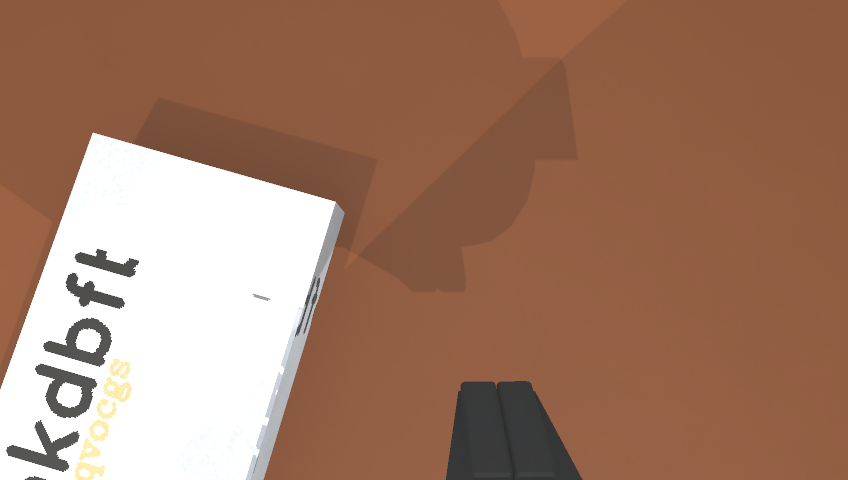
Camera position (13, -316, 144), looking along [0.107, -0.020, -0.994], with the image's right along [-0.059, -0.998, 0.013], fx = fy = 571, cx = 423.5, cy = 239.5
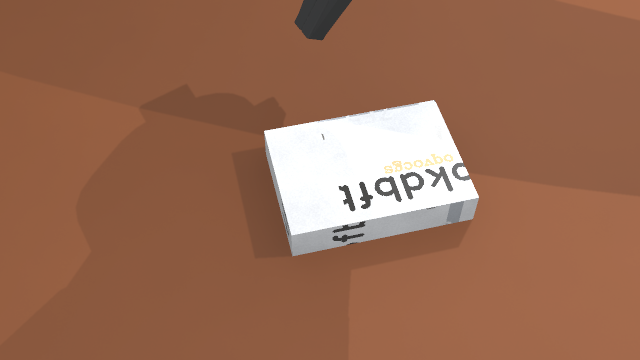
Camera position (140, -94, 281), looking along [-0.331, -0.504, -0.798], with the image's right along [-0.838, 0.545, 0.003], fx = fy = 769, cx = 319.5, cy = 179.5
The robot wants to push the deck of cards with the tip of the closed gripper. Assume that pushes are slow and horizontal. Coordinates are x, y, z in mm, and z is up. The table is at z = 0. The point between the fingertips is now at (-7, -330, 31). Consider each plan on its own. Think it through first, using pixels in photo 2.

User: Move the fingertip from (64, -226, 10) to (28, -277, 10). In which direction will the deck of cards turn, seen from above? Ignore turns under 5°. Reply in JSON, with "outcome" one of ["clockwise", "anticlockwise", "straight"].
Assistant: Center of mass: (367, 174)
Path: (298, 286) to (305, 164)
Looking along the push, its line passes 28 mm left of the center of mass.
Pushing on the left turns it clockwise.
Answer: {"outcome": "clockwise"}

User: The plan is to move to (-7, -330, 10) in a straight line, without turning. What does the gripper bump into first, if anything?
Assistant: Path of the gripper's tip: (308, 31) to (308, 63)
Height above the table: 31 mm to 10 mm
Nothing is in the way.
Answer: Nothing

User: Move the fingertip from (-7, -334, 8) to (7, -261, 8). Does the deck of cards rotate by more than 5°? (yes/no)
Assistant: Center of mass: (367, 174)
Path: (303, 61) to (364, 168)
The line of the push goes through the center of mass.
That leaves almost no lever to turn it.
Answer: no

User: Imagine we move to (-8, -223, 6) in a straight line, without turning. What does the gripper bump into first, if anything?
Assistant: Path of the gripper's tip: (308, 31) to (443, 215)
Height above the table: 31 mm to 6 mm
After 53 mm, a finger hits the deck of cards at (384, 125).
Answer: The deck of cards

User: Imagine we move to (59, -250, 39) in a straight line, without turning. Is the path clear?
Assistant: Path of the gripper's tip: (308, 31) to (275, 195)
Height above the table: 31 mm to 39 mm
Nothing is in the way.
Answer: Yes
